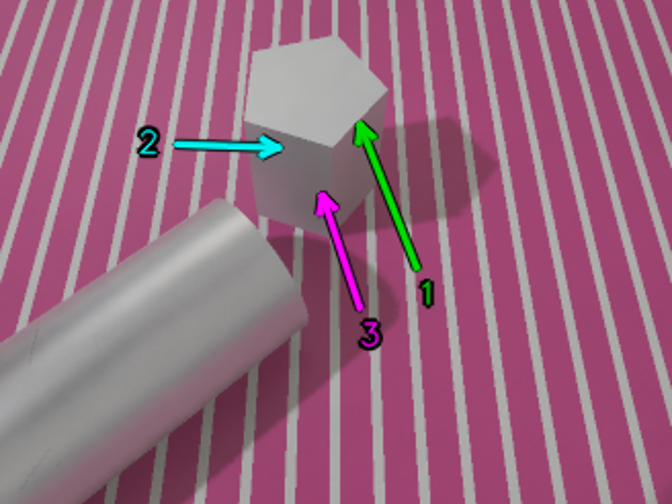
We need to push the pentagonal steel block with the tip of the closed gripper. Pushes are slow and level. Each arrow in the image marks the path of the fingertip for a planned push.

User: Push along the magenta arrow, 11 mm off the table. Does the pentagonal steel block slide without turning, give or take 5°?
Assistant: Yes
